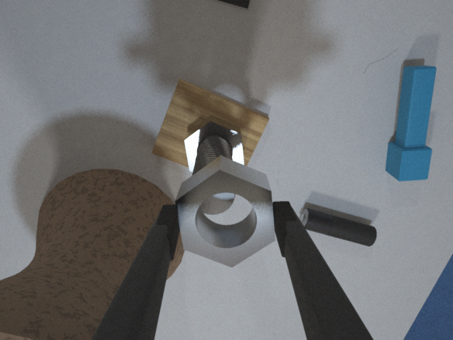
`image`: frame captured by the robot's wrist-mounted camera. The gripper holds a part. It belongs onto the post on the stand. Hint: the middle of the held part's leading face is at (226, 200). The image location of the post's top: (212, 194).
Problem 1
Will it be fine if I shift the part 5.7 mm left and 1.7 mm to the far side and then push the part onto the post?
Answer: Yes. It's already straight, so go ahead.
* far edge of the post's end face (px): (212, 214)
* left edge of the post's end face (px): (190, 194)
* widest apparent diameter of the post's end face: 44 px
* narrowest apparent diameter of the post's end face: 40 px
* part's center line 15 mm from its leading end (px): (226, 218)
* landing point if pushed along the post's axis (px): (226, 191)
